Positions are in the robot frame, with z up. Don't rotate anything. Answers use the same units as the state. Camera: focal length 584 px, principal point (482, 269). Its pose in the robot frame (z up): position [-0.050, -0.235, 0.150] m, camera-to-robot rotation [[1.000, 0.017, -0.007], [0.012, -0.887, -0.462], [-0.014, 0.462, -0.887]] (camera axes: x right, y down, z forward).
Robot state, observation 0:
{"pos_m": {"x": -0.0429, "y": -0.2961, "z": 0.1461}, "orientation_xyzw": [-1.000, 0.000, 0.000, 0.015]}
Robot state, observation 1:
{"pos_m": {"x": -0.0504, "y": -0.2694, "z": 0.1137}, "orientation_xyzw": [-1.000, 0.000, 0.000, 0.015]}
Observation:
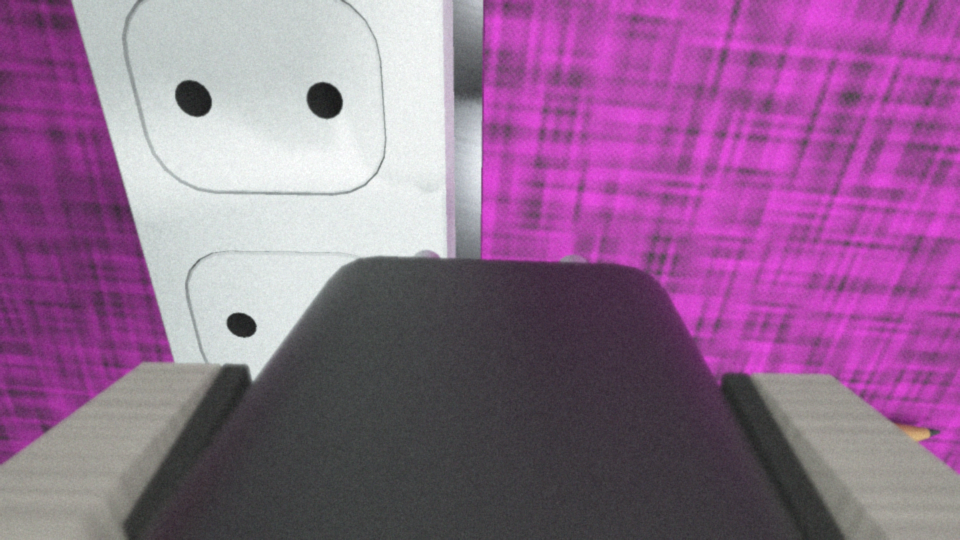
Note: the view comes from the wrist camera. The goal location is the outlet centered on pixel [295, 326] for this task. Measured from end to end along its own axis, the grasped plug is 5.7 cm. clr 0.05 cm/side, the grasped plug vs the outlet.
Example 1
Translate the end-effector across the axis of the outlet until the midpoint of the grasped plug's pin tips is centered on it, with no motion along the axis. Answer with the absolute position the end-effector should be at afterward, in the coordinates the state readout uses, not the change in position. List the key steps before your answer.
Now at {"x": -0.0504, "y": -0.2694, "z": 0.1137}
Move by {"x": -0.0349, "y": -0.0213, "z": 0.0000}
x: -0.0504 - 0.0349 = -0.0853
y: -0.2694 - 0.0213 = -0.2907
z: 0.1137 + 0.0000 = 0.1137
Answer: {"x": -0.0853, "y": -0.2907, "z": 0.1137}

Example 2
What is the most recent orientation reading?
[-1.000, 0.000, 0.000, 0.015]

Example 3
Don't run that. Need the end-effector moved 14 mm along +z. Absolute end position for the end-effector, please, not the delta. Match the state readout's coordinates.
{"x": -0.0504, "y": -0.2694, "z": 0.1277}

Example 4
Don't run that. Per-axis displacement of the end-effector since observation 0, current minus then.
{"x": -0.0075, "y": 0.0267, "z": -0.0324}
